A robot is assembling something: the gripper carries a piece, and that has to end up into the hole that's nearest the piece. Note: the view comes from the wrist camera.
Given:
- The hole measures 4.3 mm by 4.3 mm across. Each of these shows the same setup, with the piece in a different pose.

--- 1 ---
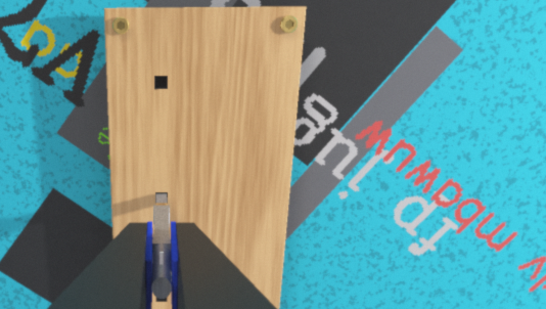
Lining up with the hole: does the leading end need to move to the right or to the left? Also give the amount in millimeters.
0.0 mm

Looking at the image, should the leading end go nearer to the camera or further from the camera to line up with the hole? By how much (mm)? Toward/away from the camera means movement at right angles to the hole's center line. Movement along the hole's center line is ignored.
0.0 mm

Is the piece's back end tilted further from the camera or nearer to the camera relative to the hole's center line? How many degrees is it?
0 deg

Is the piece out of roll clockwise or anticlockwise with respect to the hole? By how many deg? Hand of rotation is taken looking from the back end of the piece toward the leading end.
0 deg
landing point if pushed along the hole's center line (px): (161, 197)

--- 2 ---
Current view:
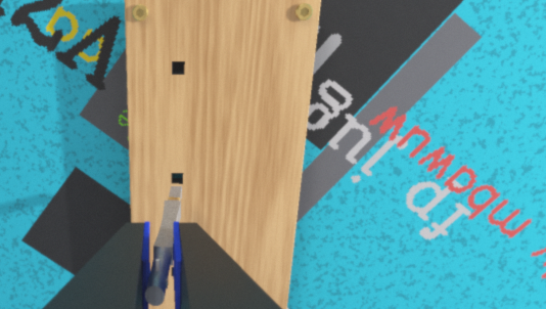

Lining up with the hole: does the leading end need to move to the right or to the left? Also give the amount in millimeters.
0.0 mm

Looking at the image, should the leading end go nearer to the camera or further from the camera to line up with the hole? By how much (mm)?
nearer, 0.1 mm

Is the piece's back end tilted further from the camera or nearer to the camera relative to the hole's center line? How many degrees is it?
further, 3 deg

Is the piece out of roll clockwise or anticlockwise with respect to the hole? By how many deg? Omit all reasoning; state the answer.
0 deg
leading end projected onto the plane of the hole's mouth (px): (177, 178)

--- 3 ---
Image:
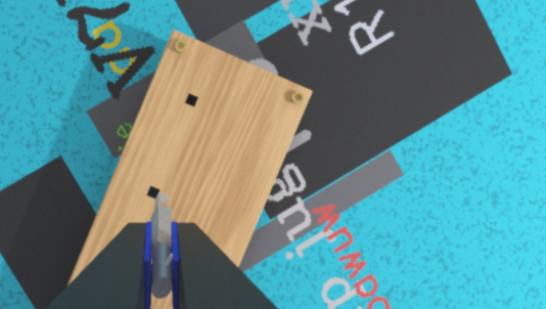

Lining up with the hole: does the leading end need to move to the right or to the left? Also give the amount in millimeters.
left, 0.9 mm

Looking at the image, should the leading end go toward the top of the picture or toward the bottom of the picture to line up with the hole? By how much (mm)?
down, 0.7 mm

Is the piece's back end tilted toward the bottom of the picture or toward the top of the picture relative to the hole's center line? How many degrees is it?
down, 15 deg

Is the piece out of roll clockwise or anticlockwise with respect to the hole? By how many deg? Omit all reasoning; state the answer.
clockwise, 1 deg
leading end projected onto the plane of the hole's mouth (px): (155, 190)

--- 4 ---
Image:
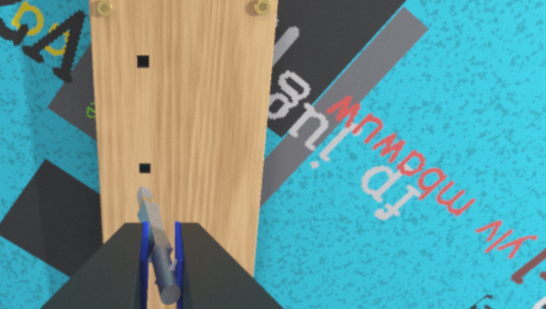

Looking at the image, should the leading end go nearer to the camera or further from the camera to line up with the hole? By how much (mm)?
nearer, 1.3 mm

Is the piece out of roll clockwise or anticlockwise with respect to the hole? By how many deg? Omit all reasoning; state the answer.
clockwise, 23 deg
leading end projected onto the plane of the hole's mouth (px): (144, 171)
